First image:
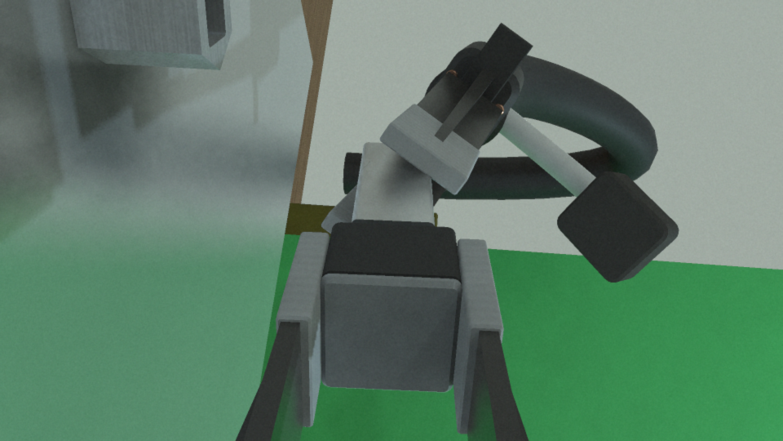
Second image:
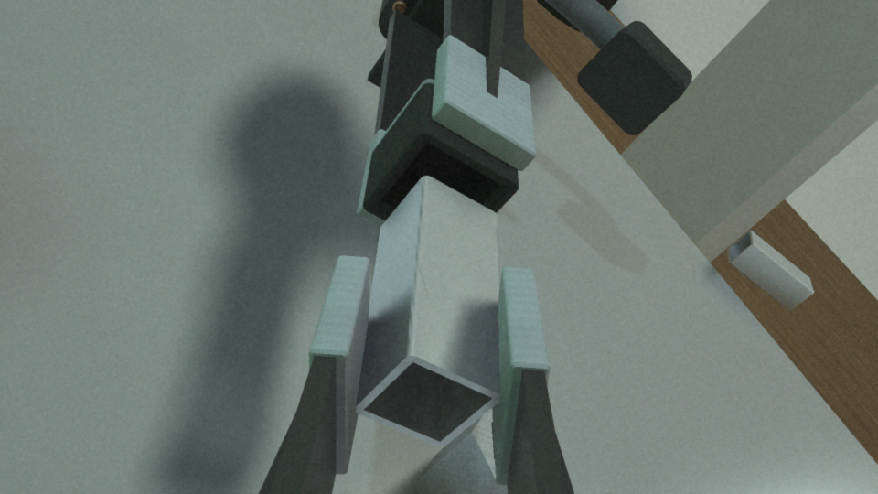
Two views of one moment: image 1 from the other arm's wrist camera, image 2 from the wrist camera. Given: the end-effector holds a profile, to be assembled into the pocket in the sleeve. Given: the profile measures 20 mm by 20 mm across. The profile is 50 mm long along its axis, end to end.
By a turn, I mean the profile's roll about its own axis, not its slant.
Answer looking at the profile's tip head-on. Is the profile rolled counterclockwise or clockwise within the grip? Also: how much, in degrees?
Counterclockwise, 31°

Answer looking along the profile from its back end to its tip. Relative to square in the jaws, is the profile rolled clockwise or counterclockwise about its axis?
Clockwise
